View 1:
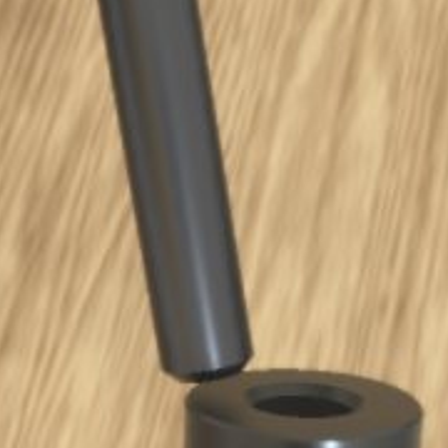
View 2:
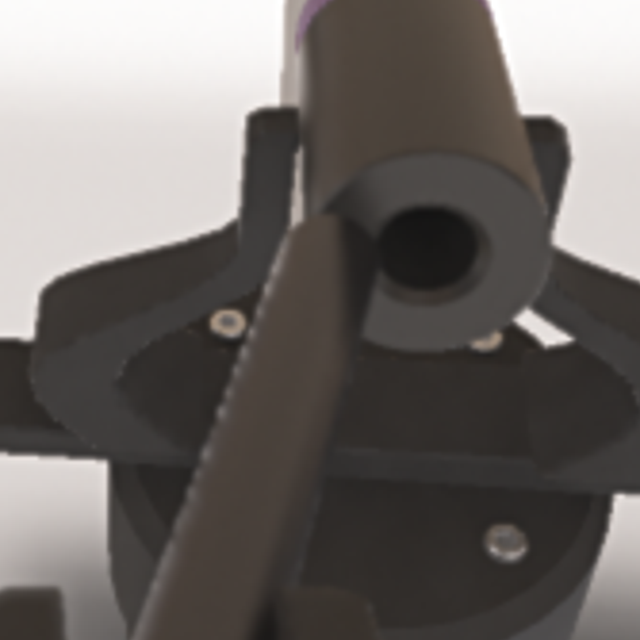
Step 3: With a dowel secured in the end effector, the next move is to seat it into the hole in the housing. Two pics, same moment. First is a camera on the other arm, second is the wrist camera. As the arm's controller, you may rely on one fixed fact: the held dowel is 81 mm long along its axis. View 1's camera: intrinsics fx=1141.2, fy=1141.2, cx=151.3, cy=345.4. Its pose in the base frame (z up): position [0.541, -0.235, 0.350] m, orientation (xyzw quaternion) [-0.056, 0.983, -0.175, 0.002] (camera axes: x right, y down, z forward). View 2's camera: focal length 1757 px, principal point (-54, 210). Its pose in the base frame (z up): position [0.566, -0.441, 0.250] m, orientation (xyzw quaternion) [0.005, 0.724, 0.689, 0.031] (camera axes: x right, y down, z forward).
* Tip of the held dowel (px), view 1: (209, 375)
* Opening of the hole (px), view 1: (302, 399)
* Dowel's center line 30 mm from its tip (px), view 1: (158, 65)
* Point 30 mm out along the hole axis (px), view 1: (317, 83)
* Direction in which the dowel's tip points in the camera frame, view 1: [0.17, 0.97, 0.16]
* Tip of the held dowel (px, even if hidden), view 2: (332, 251)
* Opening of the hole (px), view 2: (427, 255)
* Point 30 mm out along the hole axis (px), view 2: (457, 454)
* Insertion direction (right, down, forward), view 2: [0.15, -0.52, 0.84]
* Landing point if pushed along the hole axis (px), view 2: (331, 240)
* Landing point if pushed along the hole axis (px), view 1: (209, 394)

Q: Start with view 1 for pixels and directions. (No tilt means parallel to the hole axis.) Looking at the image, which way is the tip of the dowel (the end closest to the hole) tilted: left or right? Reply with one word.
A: right

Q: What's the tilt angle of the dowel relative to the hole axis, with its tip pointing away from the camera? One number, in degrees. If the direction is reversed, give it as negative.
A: -4

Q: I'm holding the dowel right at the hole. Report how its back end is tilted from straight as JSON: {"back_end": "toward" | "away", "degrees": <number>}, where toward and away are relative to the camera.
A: {"back_end": "away", "degrees": 4}
